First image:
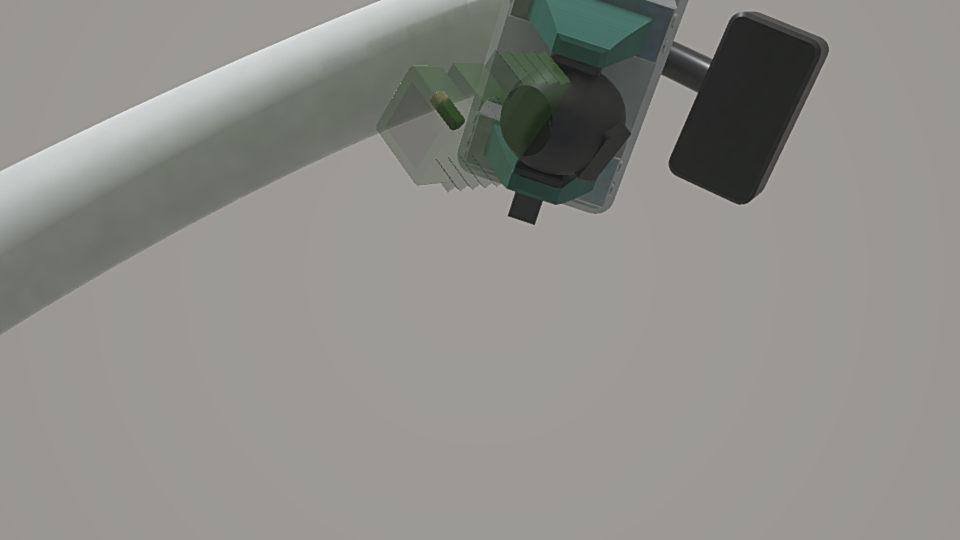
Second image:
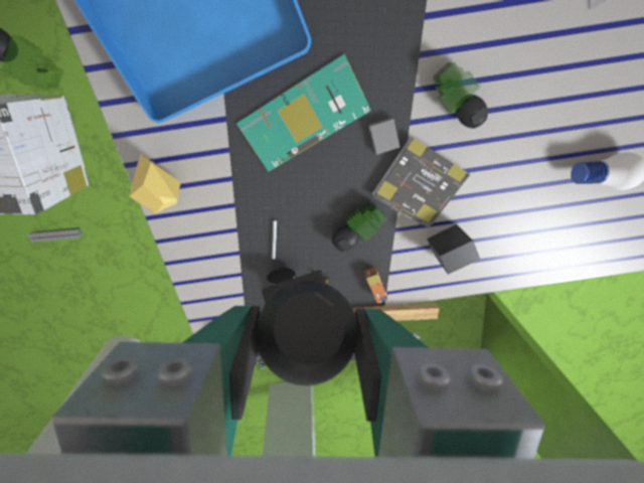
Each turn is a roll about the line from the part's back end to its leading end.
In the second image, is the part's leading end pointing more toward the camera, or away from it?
away
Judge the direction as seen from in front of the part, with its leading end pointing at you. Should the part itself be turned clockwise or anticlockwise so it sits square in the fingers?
anticlockwise
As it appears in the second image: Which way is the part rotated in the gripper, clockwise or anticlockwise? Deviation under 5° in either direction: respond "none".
anticlockwise
